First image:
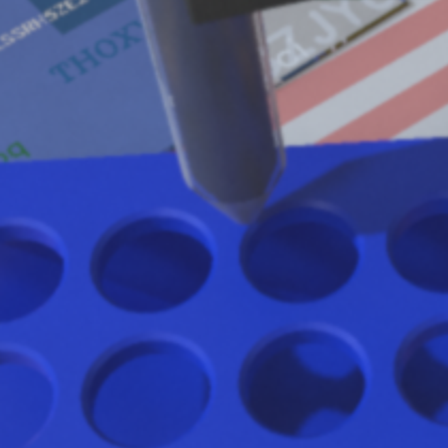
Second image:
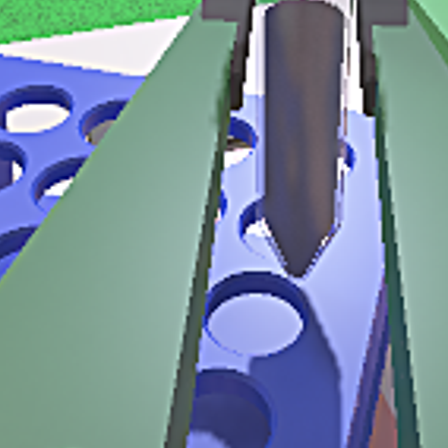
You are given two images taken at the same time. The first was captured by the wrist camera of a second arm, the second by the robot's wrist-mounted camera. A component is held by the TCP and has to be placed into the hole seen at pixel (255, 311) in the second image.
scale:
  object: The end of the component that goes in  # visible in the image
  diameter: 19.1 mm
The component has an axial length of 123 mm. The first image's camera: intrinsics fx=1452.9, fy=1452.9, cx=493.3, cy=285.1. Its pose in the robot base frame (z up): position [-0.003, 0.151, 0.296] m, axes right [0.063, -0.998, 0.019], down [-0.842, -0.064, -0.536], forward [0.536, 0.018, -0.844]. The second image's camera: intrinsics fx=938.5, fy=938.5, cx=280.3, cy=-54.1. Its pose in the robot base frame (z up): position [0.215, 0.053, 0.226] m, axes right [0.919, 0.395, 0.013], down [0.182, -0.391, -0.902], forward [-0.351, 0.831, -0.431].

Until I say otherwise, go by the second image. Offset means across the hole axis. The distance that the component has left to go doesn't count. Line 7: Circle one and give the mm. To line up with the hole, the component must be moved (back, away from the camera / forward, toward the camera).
Forward, toward the camera, 8.5 mm
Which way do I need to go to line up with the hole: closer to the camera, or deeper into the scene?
Closer to the camera.
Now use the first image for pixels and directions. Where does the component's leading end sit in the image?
(245, 215)
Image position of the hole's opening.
(302, 250)
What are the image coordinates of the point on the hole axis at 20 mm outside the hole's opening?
(292, 189)
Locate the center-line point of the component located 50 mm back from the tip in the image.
(207, 40)
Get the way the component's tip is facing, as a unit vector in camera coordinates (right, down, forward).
[-0.02, 0.54, 0.84]
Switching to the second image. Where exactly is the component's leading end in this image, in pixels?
(297, 273)
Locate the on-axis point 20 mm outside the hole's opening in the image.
(255, 242)
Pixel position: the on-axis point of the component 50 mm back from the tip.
(302, 92)
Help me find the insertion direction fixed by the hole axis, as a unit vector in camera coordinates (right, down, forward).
[-0.01, 0.90, 0.43]
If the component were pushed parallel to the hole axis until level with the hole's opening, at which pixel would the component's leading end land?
(297, 283)
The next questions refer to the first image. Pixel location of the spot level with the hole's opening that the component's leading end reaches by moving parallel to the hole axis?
(247, 223)
